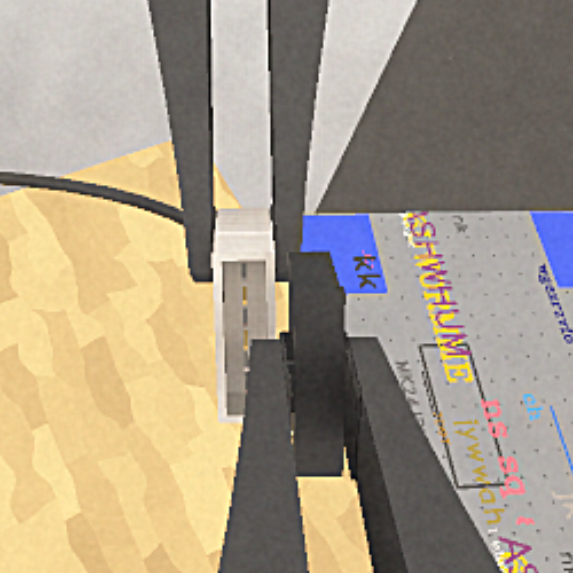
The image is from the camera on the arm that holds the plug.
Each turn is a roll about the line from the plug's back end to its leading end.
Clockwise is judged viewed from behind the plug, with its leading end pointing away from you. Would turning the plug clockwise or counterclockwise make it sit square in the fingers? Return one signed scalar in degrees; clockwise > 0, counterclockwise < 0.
0
